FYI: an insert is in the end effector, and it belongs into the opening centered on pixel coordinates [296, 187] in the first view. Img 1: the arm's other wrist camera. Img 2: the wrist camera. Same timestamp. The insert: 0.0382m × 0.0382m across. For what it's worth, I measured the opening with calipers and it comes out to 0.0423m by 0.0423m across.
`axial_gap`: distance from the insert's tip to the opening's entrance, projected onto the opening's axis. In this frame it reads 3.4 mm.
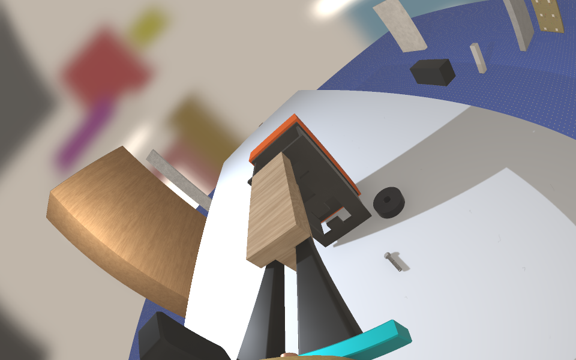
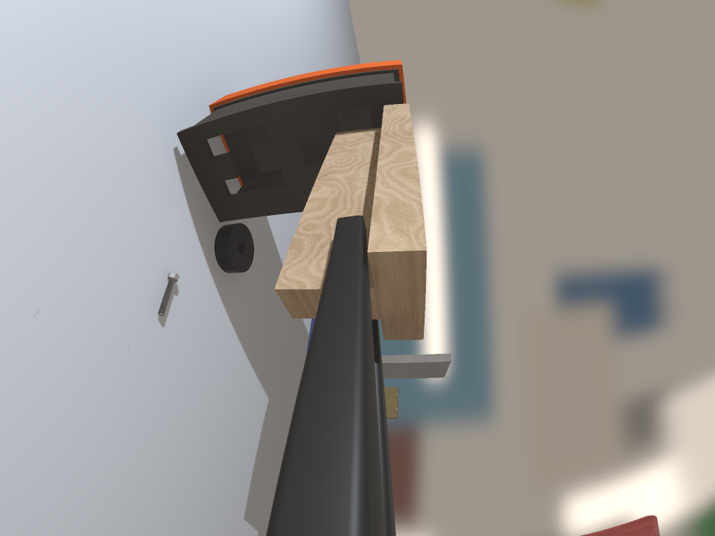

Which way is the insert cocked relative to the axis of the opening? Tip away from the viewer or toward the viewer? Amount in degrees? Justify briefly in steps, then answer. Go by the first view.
Tip at (280, 177)
50 mm back along its center line: (284, 207)
If it were straight, that would be at (282, 208)
The difference has a component of 0.1 px toward the viewer
At about 1.03 px/mm, that's 0.1 / 1.03 = 0.1 mm
Its back end leans asin(0.1 / 50) = 0° that way
Answer: 0 degrees

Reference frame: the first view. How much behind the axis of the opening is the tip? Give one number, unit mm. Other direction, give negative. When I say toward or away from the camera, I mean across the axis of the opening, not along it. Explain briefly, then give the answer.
The first view: tip at (280, 177), opening at (296, 187)
The second view: tip at (374, 140), opening at (336, 148)
Let g be the gap along the axis, d the offset away from the first view's camera, and s the offset to the right in the first view
s ≈ -15.0 mm
In the first view it looks -12.7 mm out along the axis: 0.53 g + 0.85 d + 0.06 s = -12.7
In the second view it looks 17.2 mm across the axis (right is positive): -1.0 d - 0.07 s = 17.2
Solving: g = 3.6 mm, d = -16.2 mm
Answer: -16.2

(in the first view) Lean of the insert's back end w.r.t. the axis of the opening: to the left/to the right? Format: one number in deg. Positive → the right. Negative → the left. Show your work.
Tip at (280, 177)
50 mm back along its center line: (284, 207)
If it were straight, that would be at (282, 208)
The difference has a component of 2.2 px to the right
At about 1.29 px/mm, that's 2.2 / 1.29 = 1.7 mm
Its back end leans asin(1.7 / 50) = 2° that way, so its tip points to the left
Answer: 2

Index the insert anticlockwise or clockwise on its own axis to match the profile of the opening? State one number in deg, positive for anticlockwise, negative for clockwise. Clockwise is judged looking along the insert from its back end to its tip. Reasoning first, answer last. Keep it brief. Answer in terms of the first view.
Across its tip, its midline runs from (266, 189) to (294, 164)
Matched to the opening, that would run from (266, 189) to (294, 164)
So it's rolled about 0°
Answer: 0
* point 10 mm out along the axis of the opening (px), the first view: (297, 192)
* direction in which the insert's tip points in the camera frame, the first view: [-0.10, -0.48, 0.87]
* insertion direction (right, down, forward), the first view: [-0.07, -0.49, 0.87]
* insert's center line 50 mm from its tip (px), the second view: (367, 193)
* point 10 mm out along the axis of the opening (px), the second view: (333, 155)
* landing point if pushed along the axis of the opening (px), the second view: (375, 138)
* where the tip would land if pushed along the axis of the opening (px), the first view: (279, 175)
